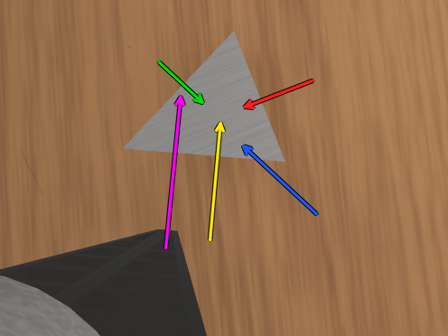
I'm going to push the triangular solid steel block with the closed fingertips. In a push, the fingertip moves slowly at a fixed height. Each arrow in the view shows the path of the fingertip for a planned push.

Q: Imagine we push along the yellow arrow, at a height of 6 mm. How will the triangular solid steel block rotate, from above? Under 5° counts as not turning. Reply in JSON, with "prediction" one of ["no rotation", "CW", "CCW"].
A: {"prediction": "no rotation"}
